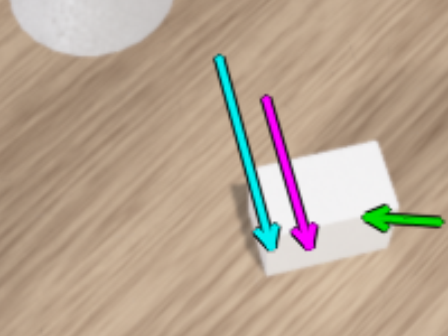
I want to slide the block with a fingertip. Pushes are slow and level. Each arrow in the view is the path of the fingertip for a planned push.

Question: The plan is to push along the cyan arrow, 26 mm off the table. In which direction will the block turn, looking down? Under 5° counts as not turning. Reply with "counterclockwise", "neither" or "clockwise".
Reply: counterclockwise

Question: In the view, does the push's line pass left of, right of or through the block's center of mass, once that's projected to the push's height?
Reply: Left of it

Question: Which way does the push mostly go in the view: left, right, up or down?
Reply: down

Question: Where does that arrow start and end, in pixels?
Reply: From (219, 58) to (271, 246)
